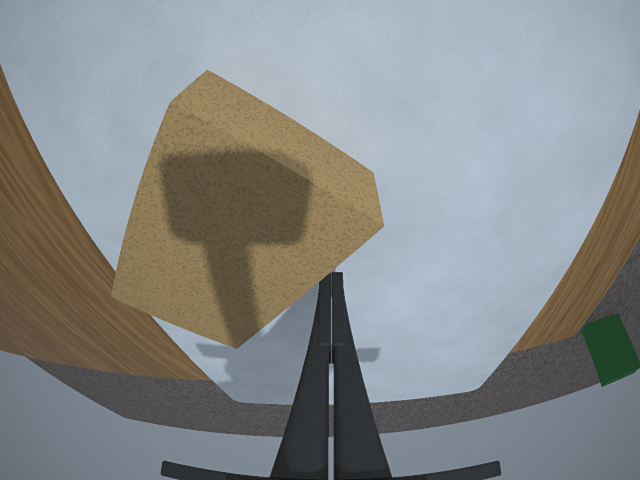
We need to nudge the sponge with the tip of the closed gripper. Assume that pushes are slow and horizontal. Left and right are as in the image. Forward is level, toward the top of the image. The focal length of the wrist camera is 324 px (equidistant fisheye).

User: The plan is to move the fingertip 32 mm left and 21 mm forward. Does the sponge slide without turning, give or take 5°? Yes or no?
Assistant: Yes

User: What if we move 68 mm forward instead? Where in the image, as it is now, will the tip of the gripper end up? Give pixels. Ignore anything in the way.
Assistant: (336, 157)

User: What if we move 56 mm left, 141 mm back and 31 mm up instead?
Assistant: (256, 417)

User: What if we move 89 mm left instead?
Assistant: (158, 278)
